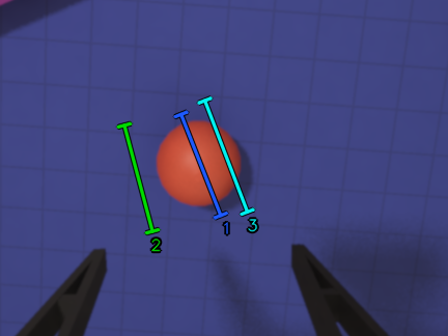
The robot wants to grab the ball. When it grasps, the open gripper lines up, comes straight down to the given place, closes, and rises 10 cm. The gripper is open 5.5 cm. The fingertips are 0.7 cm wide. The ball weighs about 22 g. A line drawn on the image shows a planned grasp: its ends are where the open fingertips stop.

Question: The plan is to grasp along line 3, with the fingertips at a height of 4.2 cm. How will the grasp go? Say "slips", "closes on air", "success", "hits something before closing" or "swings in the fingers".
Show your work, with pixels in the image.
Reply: Open fingertips: (204, 100) and (247, 211)
Way in: clear.
Between the pads: nothing. They close 0.4 cm short of it.
Answer: closes on air
